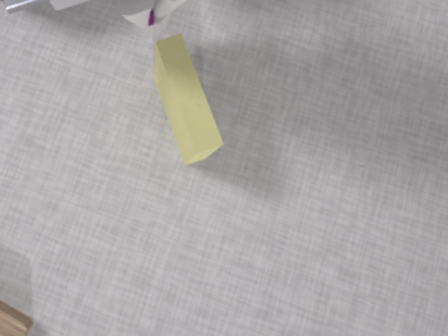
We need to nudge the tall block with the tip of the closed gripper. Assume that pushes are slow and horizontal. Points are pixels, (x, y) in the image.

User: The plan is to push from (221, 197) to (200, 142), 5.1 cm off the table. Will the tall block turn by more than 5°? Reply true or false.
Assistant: false
